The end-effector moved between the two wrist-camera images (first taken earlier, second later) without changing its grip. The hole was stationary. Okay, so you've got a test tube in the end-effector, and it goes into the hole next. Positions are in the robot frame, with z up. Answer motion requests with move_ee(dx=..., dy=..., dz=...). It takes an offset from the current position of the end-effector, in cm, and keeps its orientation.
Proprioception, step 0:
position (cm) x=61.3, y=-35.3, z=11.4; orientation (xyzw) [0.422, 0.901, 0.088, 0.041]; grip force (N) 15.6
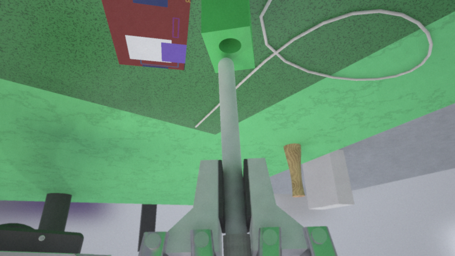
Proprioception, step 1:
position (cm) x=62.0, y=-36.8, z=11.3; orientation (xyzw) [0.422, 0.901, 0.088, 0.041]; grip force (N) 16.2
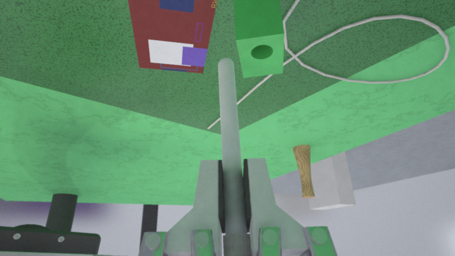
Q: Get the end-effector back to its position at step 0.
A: move_ee(dx=-0.7, dy=1.5, dz=0.1)
